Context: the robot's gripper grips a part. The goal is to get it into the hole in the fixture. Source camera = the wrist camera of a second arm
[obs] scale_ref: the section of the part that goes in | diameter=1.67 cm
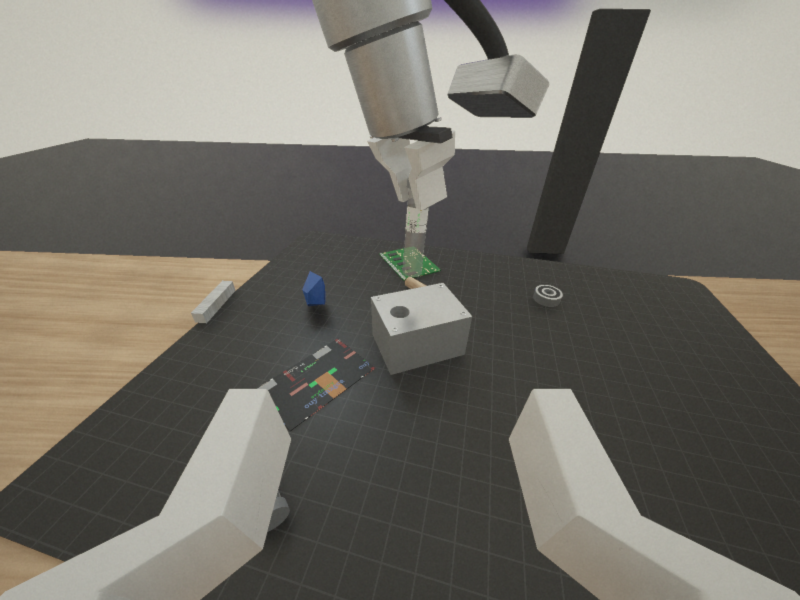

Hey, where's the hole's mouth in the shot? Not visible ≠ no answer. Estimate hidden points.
[399, 311]

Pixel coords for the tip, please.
[411, 273]

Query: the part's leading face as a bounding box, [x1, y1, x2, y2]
[403, 270, 420, 277]

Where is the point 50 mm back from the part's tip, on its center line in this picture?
[417, 215]

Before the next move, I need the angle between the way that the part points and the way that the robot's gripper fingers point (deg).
23°

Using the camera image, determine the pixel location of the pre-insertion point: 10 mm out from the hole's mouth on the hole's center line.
[400, 302]

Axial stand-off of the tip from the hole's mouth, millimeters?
27 mm

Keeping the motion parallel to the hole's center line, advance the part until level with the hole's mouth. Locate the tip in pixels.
[410, 298]

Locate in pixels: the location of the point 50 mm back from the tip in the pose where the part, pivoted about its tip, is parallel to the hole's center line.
[414, 218]

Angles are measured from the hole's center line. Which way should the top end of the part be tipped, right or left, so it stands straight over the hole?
It should be tipped left.

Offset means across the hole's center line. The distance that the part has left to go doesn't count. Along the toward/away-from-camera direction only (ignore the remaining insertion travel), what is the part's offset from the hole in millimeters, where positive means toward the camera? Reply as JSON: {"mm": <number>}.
{"mm": -20}

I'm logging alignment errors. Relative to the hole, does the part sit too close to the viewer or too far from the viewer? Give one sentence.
It sits too far from the viewer.

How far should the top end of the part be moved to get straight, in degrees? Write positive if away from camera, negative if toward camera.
-8°
